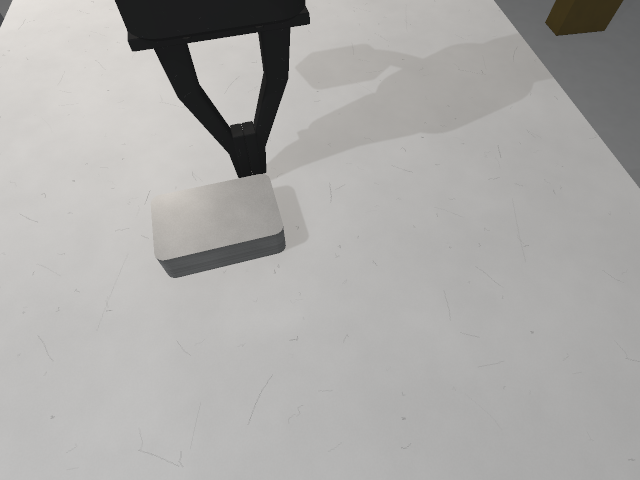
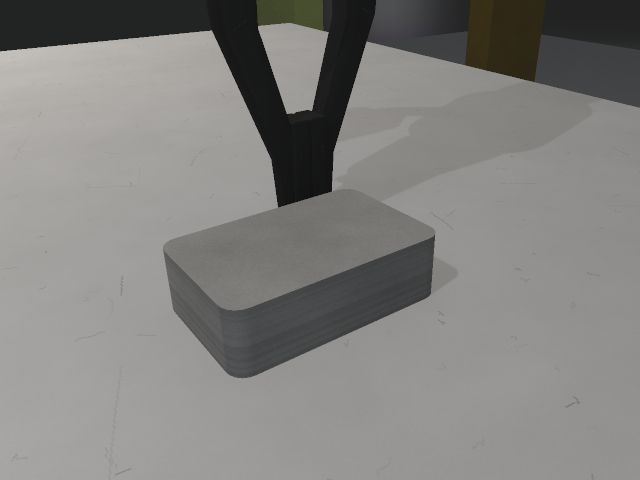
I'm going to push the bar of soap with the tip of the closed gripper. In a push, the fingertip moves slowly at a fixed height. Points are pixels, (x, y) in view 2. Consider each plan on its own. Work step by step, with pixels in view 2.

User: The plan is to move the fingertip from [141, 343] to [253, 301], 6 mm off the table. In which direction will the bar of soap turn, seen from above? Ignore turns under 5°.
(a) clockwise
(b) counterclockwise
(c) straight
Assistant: Center of mass: [302, 268]
The line of the push goes through the center of mass.
That leaves almost no lever to turn it.
Answer: c

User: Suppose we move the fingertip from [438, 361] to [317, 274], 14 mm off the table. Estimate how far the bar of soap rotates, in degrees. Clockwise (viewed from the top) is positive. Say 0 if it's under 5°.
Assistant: Center of mass: [302, 268]
The line of the push goes through the center of mass.
That leaves almost no lever to turn it.
Answer: 0
